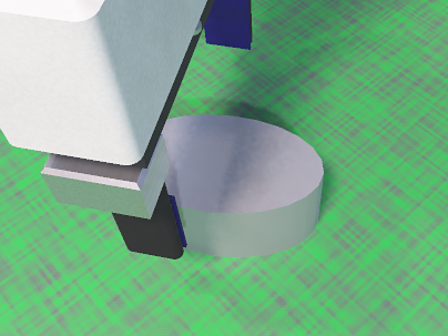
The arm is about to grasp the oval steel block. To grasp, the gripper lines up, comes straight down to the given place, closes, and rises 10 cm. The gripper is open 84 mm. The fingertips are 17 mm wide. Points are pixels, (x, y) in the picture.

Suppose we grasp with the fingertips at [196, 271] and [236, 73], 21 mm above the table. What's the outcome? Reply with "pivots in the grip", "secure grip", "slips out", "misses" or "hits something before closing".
secure grip
